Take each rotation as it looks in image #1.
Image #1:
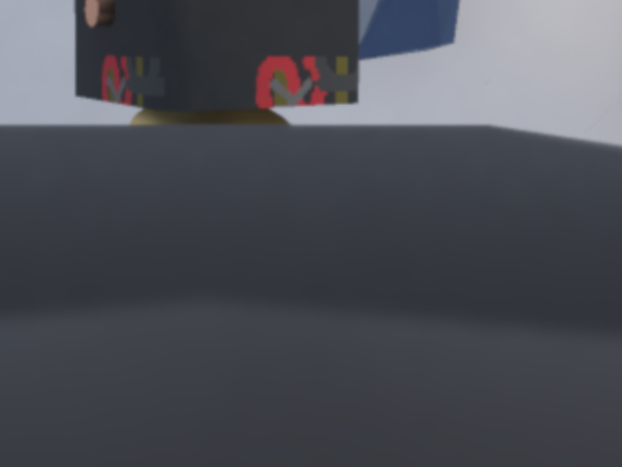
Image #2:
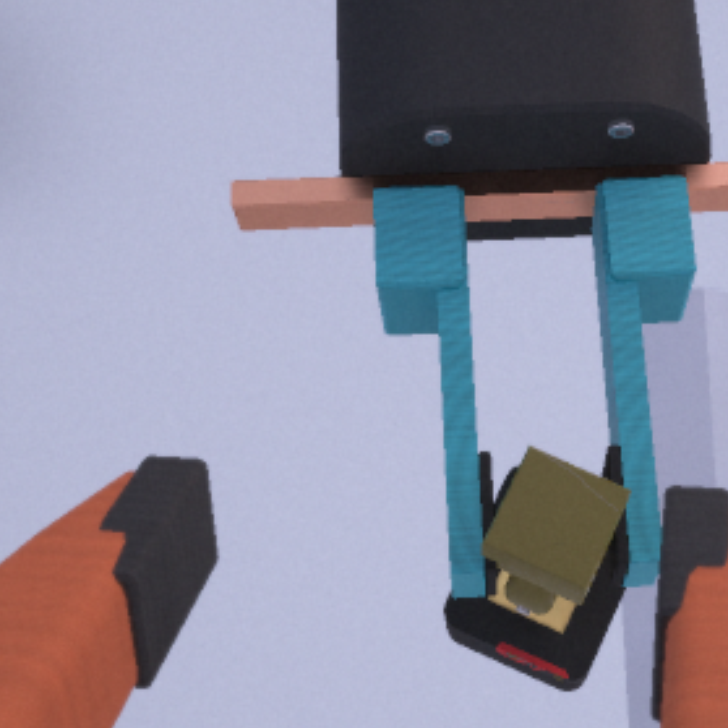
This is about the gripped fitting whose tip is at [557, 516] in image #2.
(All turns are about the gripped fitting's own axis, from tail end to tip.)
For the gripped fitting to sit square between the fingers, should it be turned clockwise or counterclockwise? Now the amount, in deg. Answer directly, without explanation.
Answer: clockwise, 28 degrees

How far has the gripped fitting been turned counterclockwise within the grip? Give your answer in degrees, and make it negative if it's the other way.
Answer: +28

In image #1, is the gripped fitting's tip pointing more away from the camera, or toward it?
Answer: away
